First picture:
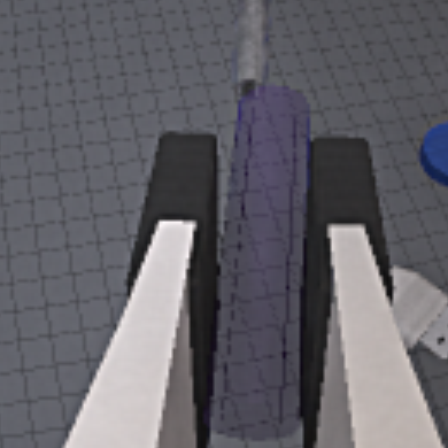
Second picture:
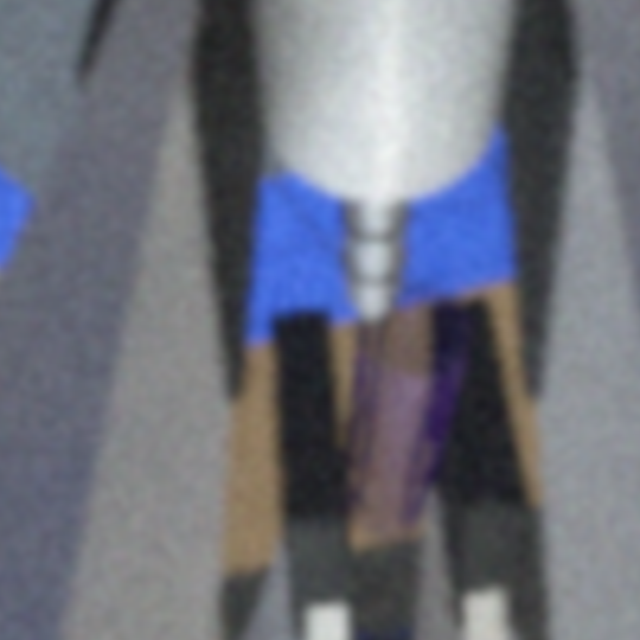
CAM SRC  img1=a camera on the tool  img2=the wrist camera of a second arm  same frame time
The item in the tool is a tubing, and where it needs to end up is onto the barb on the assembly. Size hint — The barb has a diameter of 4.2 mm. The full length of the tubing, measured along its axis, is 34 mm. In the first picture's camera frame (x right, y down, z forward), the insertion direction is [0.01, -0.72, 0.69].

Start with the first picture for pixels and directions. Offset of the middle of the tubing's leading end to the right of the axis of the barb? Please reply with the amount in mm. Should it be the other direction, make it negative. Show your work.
Leading end at (274,109), barb at (249,90)
Gap along the axis ≈ 3.6 mm
Pushed straight on, it lands at (275,84)
Its miss has a component of 25.6 px to the right
Scale that way ≈ 9.53 px/mm
Offset = 25.6 / 9.53 = 2.7 mm
=> 2.7
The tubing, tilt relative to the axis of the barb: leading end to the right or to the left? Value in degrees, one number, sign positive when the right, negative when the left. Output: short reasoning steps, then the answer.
Leading end at (274,109)
30 mm back along its center line: (254,379)
If it were straight, that would be at (269,386)
The difference has a component of 15.7 px to the left
At about 12.79 px/mm, that's 15.7 / 12.79 = 1.2 mm
Its back end leans asin(1.2 / 30) = 2° that way, so its leading end points to the right
=> 2
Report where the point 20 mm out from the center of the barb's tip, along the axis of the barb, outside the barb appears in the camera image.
(241,250)
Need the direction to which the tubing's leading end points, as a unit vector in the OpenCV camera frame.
[0.05, -0.69, 0.72]
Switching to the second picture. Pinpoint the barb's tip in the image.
(372,293)
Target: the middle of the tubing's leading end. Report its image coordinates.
(414,325)
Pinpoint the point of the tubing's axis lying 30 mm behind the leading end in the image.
(386,482)
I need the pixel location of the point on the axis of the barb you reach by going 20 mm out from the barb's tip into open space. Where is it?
(368,404)
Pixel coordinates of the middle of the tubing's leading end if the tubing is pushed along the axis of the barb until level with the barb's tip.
(416,303)
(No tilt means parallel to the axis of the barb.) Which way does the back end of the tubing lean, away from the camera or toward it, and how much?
Toward the camera, 3 degrees.
